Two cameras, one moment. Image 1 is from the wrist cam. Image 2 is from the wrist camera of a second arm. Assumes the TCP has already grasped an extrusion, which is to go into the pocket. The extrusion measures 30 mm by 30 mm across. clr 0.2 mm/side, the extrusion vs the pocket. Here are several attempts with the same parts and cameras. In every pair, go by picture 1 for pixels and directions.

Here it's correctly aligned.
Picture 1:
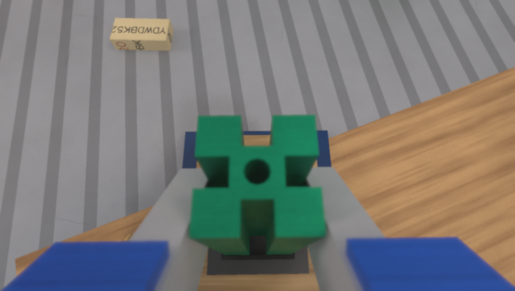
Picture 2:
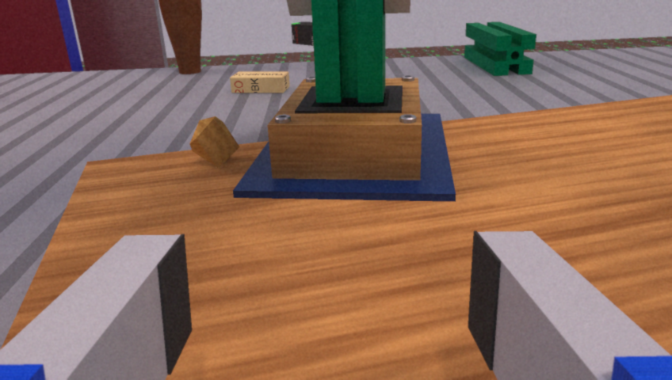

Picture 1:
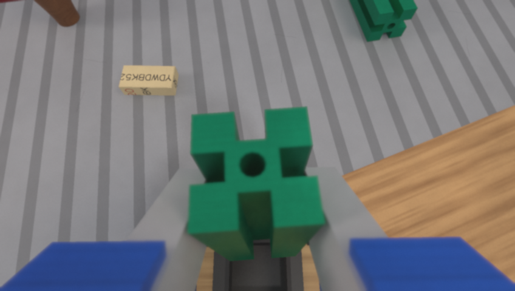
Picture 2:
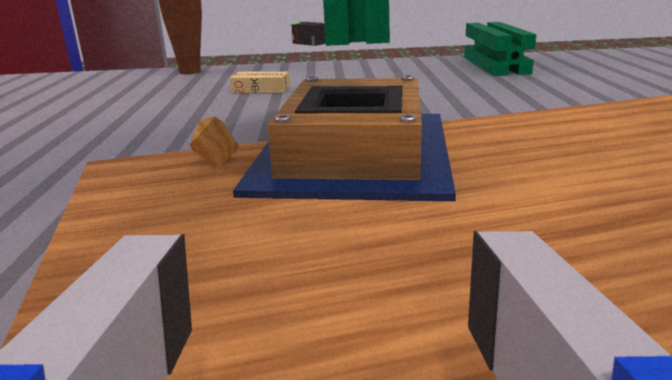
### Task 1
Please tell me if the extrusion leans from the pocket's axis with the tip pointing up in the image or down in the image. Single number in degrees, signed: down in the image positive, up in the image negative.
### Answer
2
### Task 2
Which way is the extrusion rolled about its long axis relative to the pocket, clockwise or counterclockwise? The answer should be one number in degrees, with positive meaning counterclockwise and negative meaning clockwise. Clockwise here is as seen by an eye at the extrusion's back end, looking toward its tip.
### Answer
3

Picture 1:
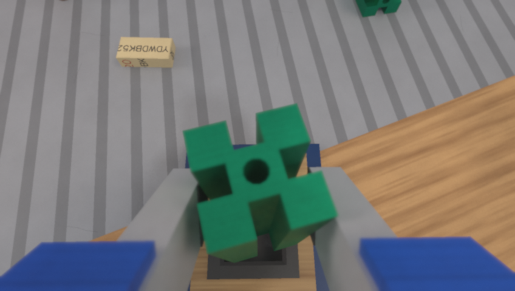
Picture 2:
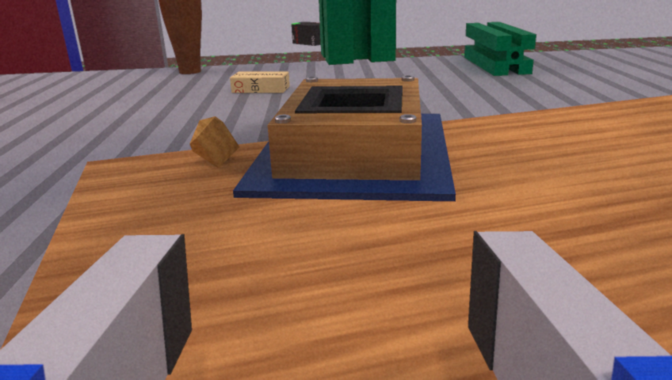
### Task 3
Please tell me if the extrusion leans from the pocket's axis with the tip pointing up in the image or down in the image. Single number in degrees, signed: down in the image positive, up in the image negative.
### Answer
0
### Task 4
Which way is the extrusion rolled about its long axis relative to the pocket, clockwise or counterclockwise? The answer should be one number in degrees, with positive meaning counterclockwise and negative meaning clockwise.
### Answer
15
